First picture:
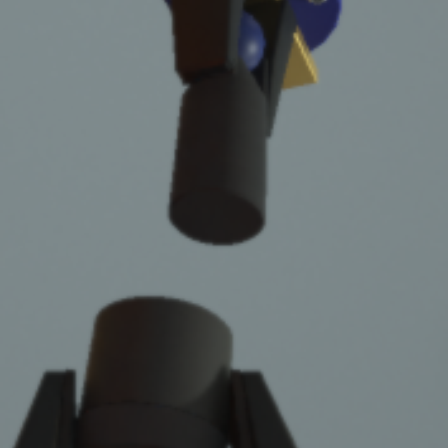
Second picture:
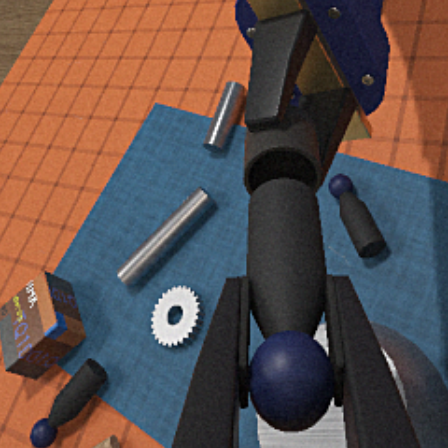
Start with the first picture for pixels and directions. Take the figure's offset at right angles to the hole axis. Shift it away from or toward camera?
Away

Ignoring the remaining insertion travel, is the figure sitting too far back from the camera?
No.

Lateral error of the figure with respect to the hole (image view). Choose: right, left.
Right

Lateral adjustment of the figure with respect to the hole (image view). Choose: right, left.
Left

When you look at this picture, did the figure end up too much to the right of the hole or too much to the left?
right
